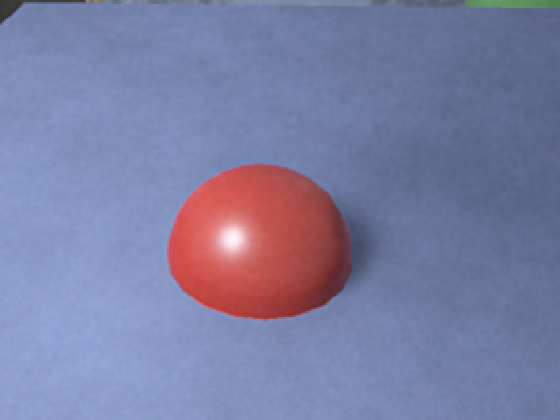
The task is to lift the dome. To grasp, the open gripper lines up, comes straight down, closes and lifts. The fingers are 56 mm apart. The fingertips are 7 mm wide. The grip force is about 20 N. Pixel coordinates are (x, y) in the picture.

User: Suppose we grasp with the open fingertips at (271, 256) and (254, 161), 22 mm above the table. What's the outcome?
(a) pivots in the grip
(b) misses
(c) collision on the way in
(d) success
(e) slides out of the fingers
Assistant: e
